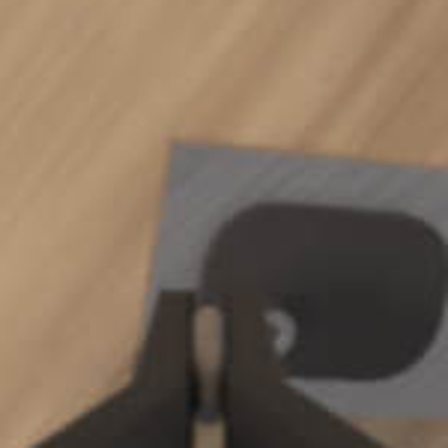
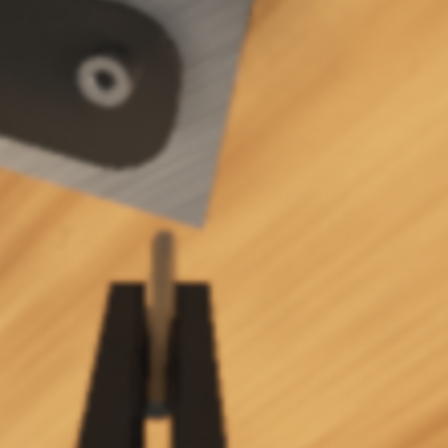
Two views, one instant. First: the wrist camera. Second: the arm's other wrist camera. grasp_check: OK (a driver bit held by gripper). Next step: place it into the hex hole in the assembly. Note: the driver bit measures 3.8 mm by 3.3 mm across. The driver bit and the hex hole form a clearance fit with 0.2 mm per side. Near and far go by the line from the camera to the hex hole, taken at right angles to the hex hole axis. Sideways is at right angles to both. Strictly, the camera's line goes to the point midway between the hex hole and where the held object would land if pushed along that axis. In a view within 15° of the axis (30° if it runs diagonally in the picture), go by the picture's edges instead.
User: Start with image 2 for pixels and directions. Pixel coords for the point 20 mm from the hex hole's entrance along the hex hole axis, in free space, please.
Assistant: (55, 147)
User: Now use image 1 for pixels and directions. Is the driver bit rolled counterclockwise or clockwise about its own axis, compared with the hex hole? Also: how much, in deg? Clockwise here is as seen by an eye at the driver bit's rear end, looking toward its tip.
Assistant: Can't tell exactly from this view: probably between 0 degrees and 34 degrees counterclockwise. A closer look or another angle would help.
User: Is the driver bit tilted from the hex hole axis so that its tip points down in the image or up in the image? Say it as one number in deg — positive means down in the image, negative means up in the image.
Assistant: 2
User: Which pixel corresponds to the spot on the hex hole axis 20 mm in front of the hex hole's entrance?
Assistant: (311, 387)
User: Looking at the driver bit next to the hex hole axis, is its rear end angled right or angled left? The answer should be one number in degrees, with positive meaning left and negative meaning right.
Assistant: 15
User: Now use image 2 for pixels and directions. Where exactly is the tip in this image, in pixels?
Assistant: (164, 237)
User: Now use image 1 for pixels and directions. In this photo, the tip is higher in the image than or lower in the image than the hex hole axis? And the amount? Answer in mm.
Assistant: 13.1 mm higher
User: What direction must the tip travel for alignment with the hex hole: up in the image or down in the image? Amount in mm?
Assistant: 13.1 mm down
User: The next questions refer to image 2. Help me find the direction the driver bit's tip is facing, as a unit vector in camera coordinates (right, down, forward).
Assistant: [0.00, -0.49, 0.87]
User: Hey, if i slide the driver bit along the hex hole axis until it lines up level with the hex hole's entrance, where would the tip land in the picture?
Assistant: (200, 166)
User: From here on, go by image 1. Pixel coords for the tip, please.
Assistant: (209, 317)
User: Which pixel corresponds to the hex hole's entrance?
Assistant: (270, 335)
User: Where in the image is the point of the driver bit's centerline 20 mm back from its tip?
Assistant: (209, 372)
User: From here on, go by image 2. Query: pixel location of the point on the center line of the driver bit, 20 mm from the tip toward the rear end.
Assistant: (160, 336)
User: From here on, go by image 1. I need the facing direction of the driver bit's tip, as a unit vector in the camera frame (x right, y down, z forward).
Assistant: [0.00, -0.30, 0.95]
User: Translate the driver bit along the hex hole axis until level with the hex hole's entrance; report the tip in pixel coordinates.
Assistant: (176, 270)
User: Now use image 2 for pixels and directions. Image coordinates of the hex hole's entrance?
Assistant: (103, 81)
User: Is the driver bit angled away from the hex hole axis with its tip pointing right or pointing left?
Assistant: left
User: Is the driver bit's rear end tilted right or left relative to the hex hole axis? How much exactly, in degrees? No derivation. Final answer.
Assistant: 15 degrees right
